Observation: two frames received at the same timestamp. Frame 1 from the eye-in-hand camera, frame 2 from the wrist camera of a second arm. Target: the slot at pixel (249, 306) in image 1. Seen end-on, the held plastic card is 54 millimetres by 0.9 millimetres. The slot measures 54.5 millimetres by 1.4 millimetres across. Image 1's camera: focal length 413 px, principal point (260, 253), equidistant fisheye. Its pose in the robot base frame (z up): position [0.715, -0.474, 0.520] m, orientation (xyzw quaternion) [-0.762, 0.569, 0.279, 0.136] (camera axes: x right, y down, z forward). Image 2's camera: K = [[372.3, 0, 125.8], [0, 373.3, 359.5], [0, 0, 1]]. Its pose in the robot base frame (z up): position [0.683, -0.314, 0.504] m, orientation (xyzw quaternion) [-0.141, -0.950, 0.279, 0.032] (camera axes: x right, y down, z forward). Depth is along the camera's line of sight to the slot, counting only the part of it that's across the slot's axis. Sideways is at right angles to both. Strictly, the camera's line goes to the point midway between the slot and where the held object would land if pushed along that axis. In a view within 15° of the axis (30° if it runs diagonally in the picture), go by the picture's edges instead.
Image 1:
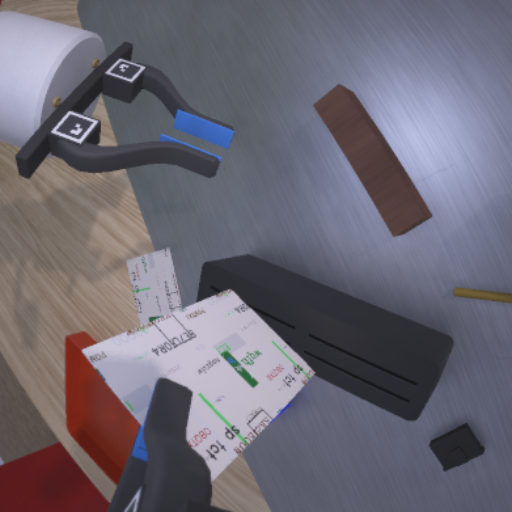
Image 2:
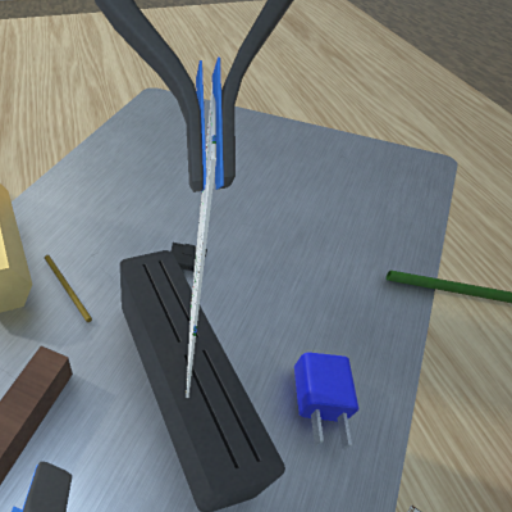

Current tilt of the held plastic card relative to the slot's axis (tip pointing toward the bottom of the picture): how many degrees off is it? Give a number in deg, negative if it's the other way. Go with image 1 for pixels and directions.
-5
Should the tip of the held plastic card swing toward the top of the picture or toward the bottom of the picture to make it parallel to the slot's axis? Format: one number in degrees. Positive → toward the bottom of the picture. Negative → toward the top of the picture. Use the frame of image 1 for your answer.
5
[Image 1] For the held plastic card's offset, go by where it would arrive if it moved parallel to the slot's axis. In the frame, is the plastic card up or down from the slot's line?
It's down from the line in the frame.
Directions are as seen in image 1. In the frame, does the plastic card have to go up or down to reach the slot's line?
It has to go up in the frame.
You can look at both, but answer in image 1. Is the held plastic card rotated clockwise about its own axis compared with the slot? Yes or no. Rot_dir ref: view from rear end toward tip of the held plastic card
Yes
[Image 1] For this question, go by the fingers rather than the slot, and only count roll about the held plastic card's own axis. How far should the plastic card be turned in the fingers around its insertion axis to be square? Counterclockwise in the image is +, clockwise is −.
7°
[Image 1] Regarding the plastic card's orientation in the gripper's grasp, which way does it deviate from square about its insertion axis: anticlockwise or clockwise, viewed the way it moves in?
Clockwise
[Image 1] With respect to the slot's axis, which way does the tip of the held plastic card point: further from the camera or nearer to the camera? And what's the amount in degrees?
Further, 6°
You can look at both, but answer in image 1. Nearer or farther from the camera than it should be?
nearer
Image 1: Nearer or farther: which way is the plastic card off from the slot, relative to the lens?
Nearer
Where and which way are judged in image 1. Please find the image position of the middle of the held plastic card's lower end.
(272, 330)
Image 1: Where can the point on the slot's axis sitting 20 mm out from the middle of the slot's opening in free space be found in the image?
(223, 315)
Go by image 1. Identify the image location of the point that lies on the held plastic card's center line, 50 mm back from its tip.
(208, 374)
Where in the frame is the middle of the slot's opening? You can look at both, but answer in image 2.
(209, 406)
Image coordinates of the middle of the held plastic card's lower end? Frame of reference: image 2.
(190, 345)
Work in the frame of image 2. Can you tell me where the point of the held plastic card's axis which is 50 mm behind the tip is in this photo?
(200, 240)
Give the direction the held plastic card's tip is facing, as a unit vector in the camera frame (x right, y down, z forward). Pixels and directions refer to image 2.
[0.06, 0.64, 0.76]
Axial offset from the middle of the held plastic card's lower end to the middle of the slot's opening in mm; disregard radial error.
13.5 mm
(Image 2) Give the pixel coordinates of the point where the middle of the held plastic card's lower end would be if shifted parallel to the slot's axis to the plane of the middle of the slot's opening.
(186, 362)
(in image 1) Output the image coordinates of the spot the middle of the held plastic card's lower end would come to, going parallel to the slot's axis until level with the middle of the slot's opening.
(288, 323)
